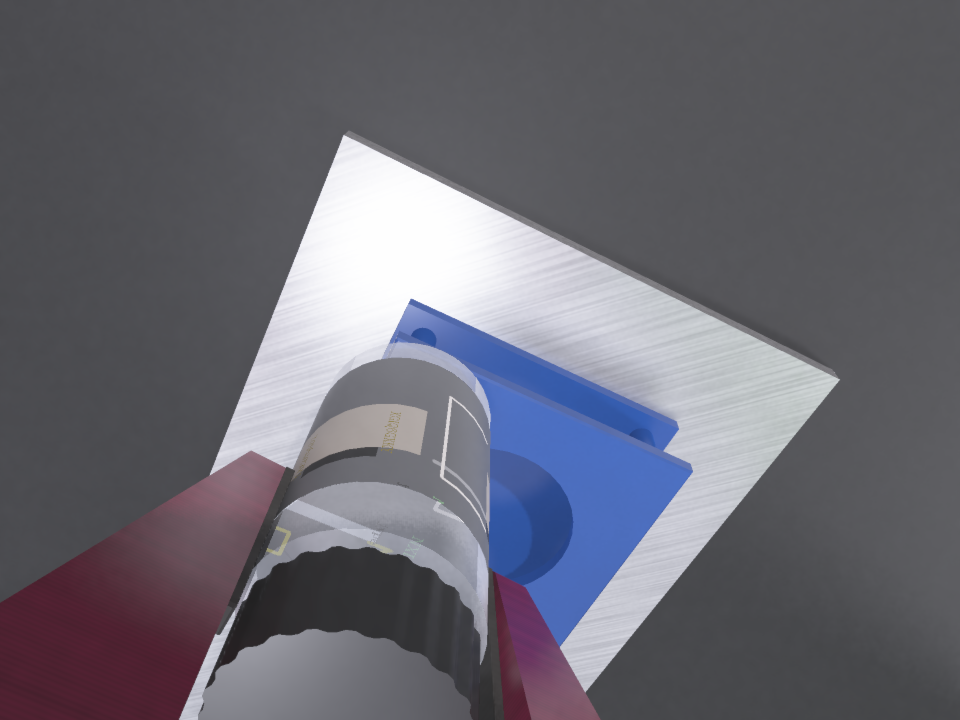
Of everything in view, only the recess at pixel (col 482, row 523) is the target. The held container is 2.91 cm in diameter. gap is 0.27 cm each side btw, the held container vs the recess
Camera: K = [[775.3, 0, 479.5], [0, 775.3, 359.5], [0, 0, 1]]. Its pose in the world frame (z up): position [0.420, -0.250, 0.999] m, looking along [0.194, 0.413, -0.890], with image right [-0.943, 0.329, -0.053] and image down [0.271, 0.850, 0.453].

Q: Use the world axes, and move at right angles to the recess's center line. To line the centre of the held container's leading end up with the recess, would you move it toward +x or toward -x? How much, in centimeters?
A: 0.43 cm -x
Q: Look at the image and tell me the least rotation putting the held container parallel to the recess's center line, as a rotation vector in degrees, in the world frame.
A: [-2, 3, 0]
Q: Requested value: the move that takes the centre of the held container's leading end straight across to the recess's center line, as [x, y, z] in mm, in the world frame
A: [-4.3, 27.6, 0.0]
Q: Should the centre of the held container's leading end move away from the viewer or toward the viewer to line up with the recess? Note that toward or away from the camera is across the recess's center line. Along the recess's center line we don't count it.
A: away
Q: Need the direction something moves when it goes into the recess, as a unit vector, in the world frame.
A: [0.00, 0.00, -1.00]
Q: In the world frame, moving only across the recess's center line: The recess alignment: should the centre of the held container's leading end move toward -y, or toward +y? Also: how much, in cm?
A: 2.76 cm +y
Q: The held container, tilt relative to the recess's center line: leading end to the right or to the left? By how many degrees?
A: 2 degrees left
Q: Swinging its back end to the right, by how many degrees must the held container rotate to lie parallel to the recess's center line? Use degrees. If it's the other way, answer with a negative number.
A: -2
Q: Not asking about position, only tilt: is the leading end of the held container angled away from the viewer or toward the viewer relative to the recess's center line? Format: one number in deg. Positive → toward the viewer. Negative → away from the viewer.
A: -3
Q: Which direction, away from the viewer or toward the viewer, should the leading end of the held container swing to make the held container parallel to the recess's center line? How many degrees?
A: 3 degrees toward
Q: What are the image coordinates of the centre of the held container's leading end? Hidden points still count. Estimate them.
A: [408, 413]
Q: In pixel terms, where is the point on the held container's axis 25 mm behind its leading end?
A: [391, 493]
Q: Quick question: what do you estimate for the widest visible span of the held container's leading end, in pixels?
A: 141
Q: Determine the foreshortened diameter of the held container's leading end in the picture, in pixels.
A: 123
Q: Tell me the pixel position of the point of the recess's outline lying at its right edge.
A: [571, 537]
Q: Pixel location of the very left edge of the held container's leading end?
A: [338, 403]
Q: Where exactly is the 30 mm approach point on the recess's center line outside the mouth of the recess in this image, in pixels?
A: [473, 646]
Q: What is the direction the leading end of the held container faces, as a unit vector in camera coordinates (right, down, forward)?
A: [0.02, -0.41, 0.91]
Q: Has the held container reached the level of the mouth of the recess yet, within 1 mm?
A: yes
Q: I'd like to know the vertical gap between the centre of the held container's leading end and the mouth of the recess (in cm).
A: 0.09
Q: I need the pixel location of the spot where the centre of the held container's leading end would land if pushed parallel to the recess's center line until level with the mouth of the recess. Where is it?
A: [409, 410]
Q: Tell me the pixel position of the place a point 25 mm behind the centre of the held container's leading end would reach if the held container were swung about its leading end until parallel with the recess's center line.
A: [385, 500]
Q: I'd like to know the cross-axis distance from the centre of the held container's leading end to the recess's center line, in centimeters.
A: 2.80
